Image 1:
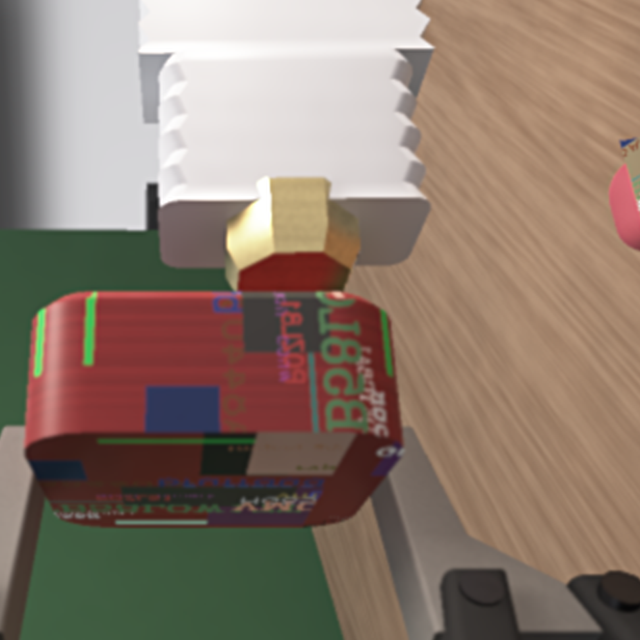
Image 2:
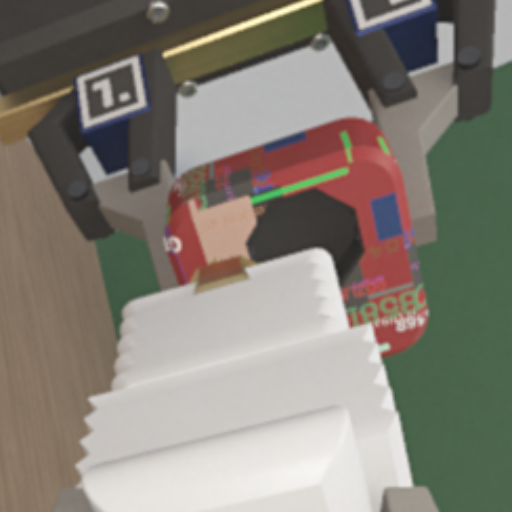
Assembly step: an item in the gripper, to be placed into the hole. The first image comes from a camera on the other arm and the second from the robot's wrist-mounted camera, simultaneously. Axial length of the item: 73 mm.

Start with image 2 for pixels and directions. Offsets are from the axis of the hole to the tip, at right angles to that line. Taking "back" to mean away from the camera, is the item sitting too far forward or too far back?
too far back

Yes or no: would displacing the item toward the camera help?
Yes

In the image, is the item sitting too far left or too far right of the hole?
Left

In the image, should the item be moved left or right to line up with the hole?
Right
